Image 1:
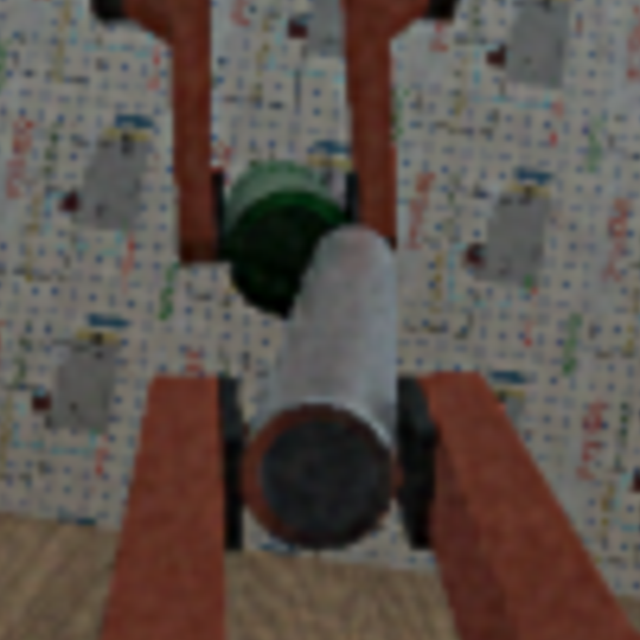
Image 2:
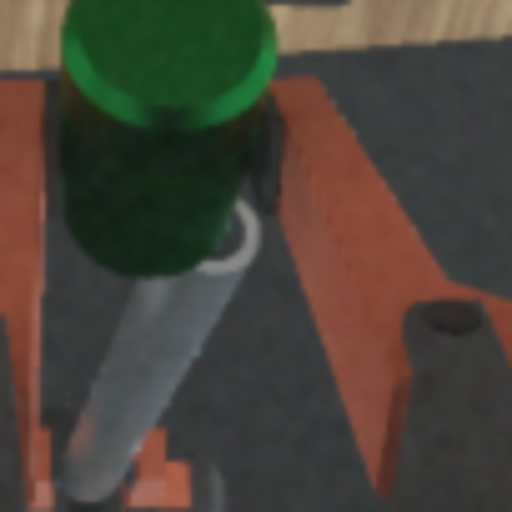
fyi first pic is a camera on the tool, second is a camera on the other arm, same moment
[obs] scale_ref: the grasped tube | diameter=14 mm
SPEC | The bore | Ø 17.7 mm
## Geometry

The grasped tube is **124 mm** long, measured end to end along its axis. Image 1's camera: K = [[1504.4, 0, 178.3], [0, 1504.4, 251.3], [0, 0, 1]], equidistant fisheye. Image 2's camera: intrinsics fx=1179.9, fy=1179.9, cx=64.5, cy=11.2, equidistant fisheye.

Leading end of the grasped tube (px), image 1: (353, 267)
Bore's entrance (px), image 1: (291, 254)
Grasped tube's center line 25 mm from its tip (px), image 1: (349, 291)
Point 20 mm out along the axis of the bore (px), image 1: (299, 278)
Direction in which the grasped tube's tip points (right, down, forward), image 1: [0.14, -0.13, 0.98]
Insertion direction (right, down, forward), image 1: [0.01, -0.19, 0.98]
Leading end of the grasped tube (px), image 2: (211, 229)
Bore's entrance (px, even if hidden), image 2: (148, 200)
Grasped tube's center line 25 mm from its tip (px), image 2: (175, 302)
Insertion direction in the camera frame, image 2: [0.00, -0.58, -0.81]
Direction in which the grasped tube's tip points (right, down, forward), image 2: [0.12, -0.62, -0.77]
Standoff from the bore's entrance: 10.1 mm
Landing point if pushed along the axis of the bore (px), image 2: (220, 197)
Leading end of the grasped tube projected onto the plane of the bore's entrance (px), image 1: (347, 256)
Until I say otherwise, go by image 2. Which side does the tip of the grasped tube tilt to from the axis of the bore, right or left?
Right
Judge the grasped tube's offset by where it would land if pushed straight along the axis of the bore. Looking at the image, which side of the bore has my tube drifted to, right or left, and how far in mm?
Right, 9.4 mm
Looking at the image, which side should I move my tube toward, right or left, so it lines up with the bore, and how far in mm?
Left, 9.4 mm
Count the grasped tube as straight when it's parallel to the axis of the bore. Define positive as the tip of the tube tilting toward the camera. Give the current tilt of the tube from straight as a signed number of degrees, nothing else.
-5
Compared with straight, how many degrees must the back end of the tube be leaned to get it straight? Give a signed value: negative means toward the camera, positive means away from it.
+5°
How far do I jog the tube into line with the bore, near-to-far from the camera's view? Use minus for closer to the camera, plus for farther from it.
-2.4 mm
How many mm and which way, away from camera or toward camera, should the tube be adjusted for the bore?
2.4 mm toward the camera.
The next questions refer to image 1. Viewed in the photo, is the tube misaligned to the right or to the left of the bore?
Right
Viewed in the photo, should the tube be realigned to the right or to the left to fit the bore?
Left
